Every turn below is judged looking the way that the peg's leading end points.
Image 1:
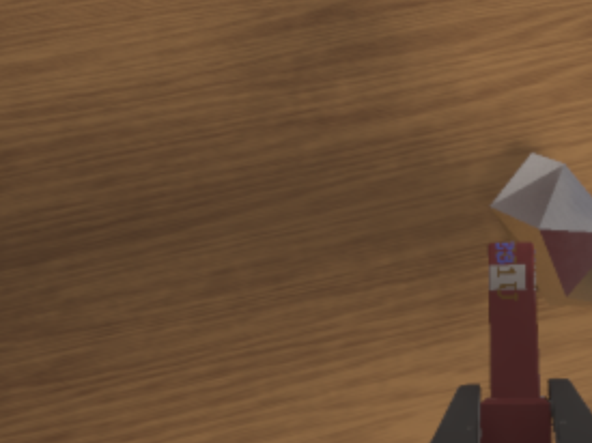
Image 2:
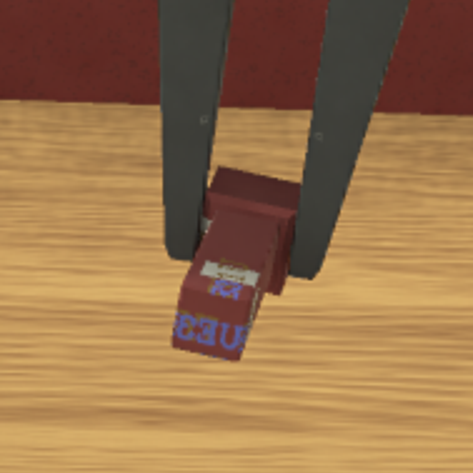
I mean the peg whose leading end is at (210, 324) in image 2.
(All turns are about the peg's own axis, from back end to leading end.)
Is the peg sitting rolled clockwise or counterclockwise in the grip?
counterclockwise
